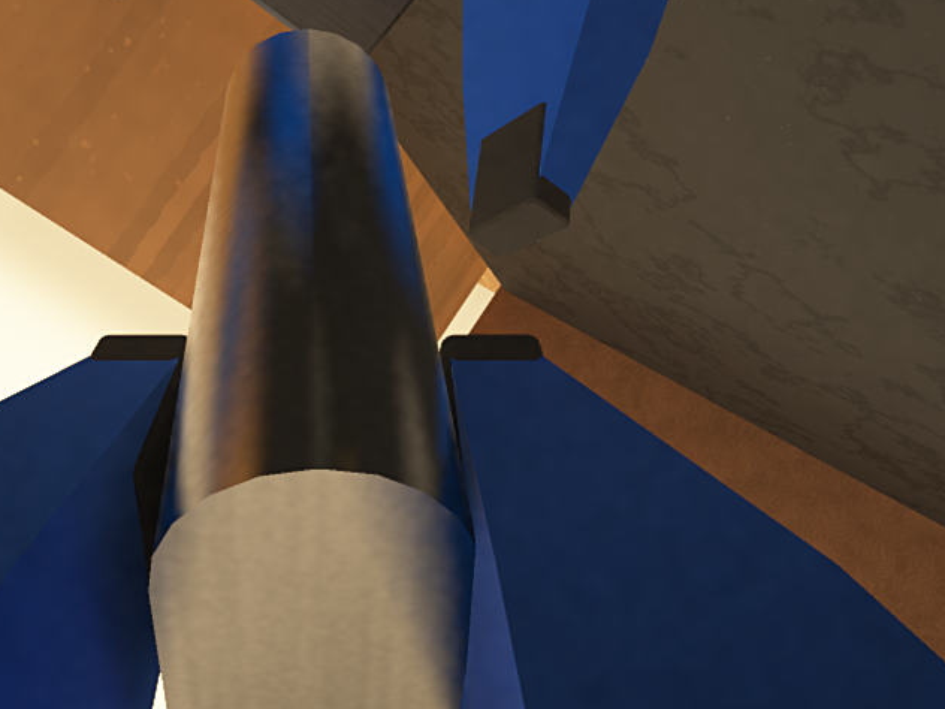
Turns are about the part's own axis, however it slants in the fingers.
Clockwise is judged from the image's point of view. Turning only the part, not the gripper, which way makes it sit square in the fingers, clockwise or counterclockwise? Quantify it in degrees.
Counterclockwise, 3°
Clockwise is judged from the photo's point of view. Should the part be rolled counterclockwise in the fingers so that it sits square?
Yes
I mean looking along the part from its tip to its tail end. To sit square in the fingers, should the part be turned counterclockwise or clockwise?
Clockwise
